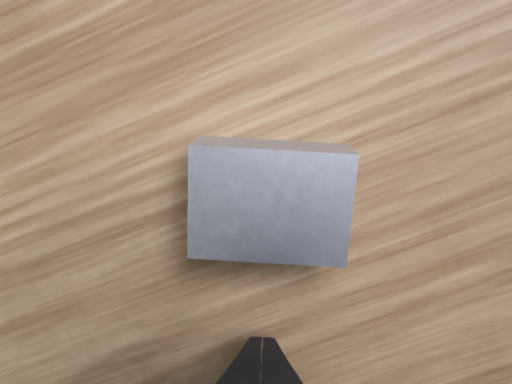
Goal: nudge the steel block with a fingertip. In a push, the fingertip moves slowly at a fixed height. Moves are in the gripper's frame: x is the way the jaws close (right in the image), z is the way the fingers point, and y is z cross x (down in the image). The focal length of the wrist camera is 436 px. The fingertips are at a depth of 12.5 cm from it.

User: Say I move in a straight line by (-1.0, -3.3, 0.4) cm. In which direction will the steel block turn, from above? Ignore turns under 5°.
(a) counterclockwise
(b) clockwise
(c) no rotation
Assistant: b

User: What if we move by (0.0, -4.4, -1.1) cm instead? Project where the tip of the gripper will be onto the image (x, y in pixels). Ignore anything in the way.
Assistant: (265, 223)
